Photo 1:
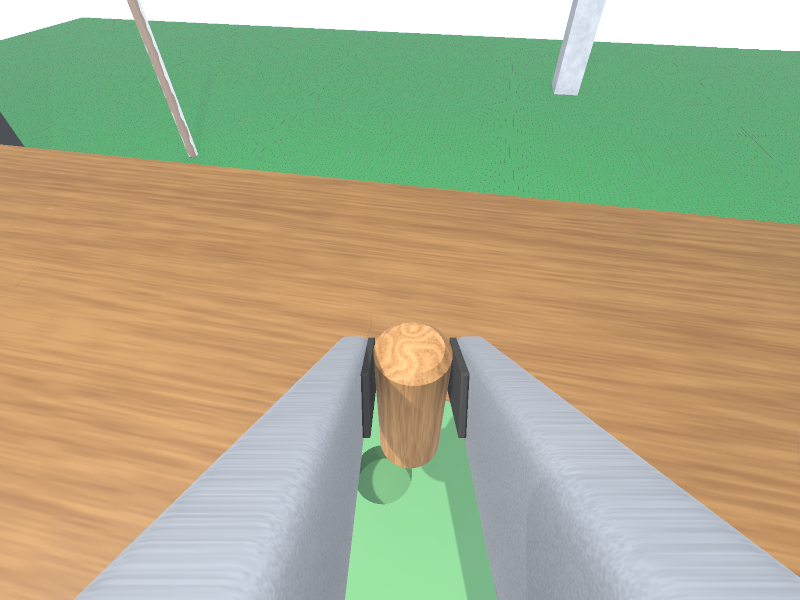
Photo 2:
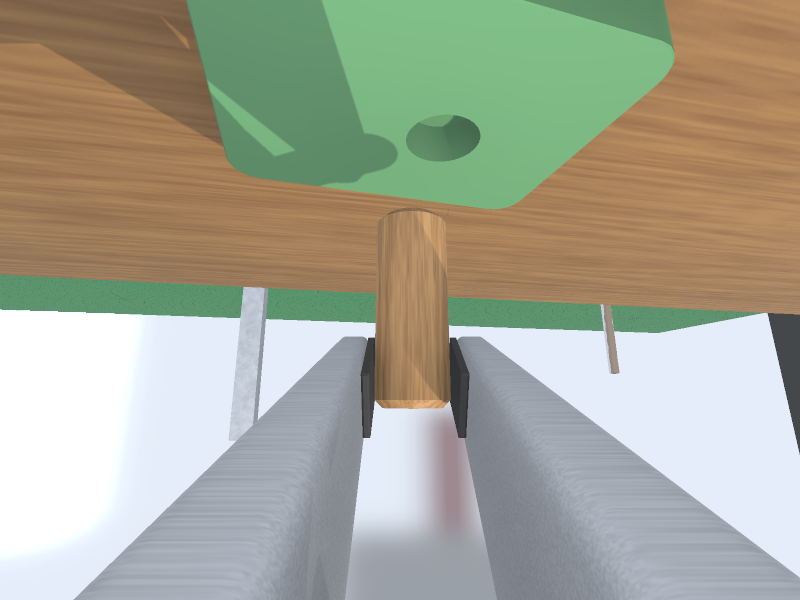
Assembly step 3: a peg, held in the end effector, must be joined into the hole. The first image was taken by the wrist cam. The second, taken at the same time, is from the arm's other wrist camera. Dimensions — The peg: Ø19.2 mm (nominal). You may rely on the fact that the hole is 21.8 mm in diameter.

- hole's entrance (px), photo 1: (383, 473)
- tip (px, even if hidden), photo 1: (409, 441)
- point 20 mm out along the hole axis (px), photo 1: (381, 450)
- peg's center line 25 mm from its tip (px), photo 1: (410, 402)
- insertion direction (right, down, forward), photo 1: [0.00, 0.70, 0.71]
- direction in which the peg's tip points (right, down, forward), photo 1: [0.00, 0.70, 0.71]
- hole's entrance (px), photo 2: (442, 140)
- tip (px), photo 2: (411, 220)
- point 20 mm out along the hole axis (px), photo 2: (444, 202)
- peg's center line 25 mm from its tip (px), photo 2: (411, 306)
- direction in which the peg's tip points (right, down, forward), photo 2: [0.00, -0.97, 0.24]
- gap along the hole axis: 25 mm
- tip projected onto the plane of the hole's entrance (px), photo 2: (410, 141)
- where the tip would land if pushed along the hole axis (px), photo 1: (408, 471)
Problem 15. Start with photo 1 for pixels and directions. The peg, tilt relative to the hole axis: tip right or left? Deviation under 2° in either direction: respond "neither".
neither
